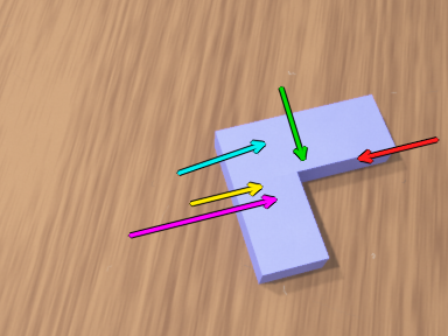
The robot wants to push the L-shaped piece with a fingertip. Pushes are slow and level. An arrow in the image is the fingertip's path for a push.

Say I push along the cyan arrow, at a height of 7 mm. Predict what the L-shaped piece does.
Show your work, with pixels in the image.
The push goes from [179, 172] to [263, 143].
In the image, it goes mostly right.
The center of mass is at [294, 174].
The push's line passes above the center of mass.
Pushing right, above the center of mass, turns it clockwise.
Answer: It slides, and turns clockwise by about 20° (seen from above).
